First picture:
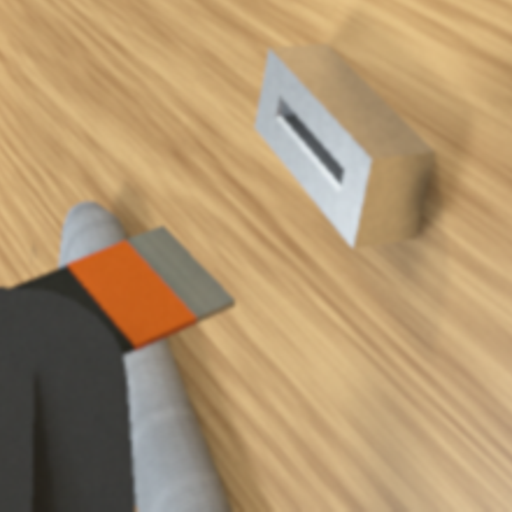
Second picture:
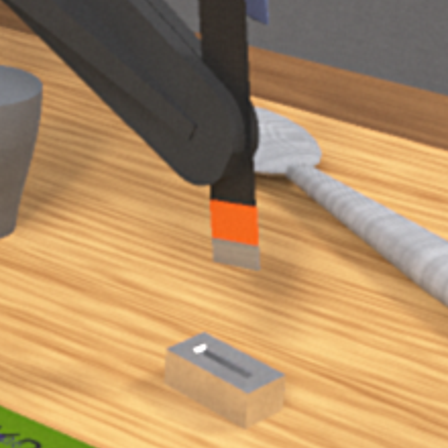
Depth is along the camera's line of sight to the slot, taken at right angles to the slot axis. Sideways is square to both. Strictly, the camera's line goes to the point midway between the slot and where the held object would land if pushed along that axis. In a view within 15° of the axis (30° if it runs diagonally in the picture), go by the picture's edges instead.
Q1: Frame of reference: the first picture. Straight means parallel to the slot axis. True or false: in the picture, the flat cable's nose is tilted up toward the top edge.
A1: True
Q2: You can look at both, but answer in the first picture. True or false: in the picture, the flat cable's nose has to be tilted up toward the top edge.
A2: False
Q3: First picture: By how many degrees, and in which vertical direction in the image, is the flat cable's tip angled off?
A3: 11° up
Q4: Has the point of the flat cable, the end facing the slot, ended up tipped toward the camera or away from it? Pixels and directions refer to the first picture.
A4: Away from it
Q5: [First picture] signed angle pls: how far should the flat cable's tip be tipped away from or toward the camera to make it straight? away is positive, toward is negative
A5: -8°
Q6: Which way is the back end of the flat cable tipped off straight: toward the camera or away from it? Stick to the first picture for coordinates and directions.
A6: The back end is tipped toward the camera.
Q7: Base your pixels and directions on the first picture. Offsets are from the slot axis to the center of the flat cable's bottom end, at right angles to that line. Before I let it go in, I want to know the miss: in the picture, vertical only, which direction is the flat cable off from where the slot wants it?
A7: Down
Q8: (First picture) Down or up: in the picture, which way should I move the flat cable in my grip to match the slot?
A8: up
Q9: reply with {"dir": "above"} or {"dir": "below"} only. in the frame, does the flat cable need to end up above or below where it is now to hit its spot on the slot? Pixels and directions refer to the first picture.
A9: {"dir": "above"}
